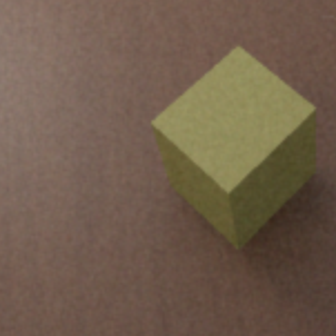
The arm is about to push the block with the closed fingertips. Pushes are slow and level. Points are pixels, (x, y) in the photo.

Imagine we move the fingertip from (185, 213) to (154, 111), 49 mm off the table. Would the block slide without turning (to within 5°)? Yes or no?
No
